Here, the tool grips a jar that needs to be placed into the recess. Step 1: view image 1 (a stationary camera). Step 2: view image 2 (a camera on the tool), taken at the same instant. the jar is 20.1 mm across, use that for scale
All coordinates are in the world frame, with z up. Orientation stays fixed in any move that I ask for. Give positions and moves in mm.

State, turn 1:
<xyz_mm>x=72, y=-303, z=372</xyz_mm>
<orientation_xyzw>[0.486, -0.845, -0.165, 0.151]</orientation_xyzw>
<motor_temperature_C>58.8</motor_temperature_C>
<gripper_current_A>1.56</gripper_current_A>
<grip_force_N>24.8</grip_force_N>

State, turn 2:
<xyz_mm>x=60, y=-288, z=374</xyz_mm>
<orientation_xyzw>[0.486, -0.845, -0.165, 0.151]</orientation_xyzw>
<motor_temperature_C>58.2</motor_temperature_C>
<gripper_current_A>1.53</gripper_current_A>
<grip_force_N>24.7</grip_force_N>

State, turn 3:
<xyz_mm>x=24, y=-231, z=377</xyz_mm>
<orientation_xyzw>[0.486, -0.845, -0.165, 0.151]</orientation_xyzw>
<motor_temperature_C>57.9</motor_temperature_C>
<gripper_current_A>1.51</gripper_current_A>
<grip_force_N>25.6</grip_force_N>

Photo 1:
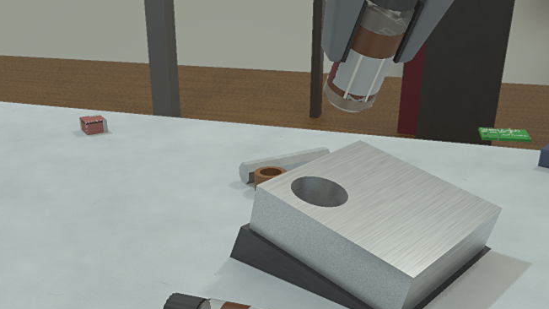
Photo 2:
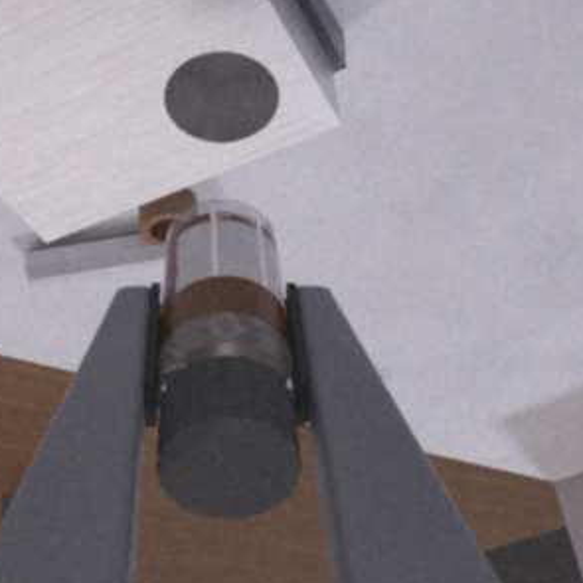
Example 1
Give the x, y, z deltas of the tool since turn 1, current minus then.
x=-48, y=72, z=5
